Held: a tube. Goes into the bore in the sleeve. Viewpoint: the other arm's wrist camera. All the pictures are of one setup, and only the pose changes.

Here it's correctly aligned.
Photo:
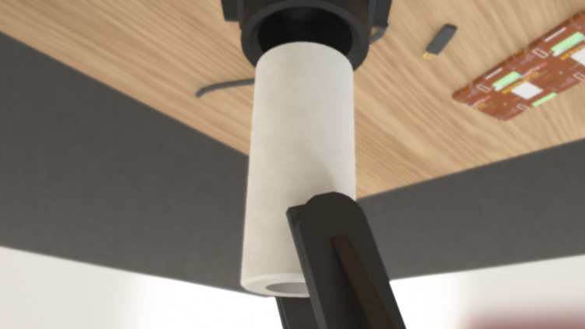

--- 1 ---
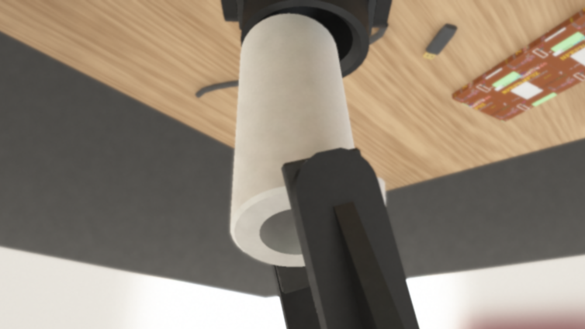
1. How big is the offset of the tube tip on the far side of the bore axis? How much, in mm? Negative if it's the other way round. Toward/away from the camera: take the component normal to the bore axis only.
-1.0
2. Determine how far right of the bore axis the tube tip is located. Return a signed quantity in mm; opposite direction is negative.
-3.7
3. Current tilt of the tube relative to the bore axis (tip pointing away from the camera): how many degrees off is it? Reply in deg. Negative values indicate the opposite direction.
19

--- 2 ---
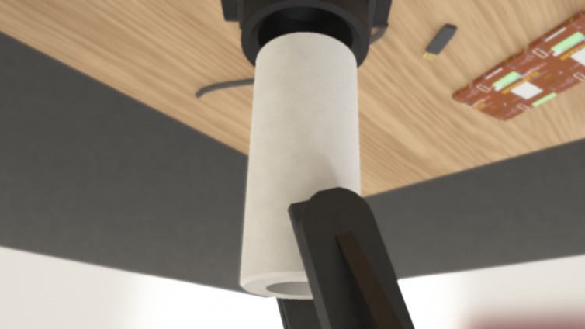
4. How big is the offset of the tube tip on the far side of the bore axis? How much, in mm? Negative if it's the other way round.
-3.9
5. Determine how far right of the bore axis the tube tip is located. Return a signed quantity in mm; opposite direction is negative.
0.4
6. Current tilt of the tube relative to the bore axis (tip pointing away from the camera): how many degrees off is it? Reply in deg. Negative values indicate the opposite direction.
1

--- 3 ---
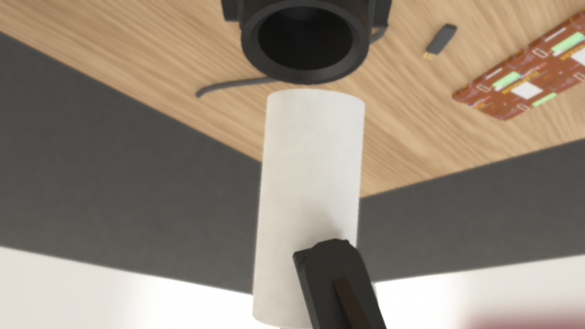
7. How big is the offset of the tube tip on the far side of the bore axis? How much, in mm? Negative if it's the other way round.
1.8
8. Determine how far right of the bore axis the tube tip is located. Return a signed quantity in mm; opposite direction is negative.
2.9
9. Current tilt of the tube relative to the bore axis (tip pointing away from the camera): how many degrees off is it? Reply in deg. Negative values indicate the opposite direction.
-18

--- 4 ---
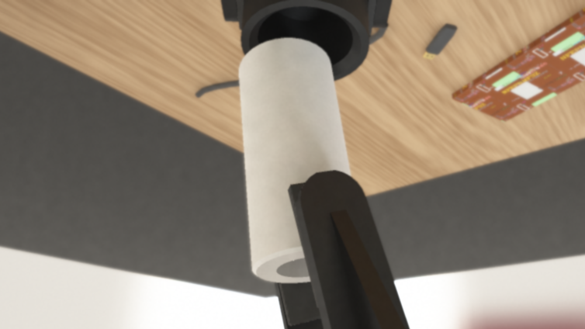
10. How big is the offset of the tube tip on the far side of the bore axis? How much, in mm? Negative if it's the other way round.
4.7
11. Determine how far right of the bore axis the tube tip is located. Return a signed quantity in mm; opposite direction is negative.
-4.8
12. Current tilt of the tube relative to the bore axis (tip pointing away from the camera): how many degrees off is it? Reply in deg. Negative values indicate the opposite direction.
5

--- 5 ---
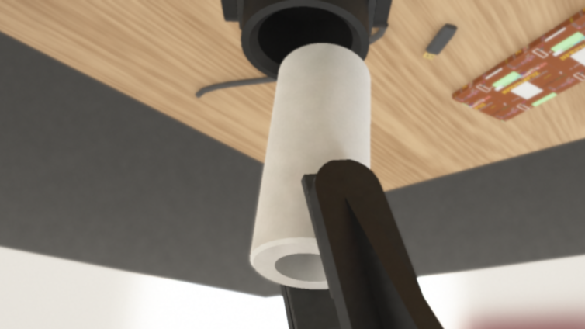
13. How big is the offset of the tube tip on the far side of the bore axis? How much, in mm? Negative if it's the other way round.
5.2
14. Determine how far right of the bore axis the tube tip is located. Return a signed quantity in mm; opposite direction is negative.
4.9
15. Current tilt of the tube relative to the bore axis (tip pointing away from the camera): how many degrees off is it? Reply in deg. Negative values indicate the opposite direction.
11

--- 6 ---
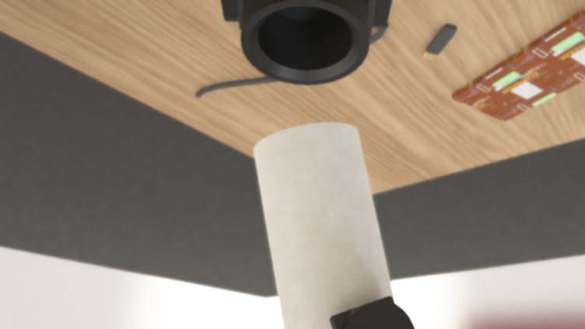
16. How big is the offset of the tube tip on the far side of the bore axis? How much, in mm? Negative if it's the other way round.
-2.3
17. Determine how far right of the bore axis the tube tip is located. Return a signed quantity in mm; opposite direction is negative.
0.7
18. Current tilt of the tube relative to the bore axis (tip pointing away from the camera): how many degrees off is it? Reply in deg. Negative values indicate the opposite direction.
-10
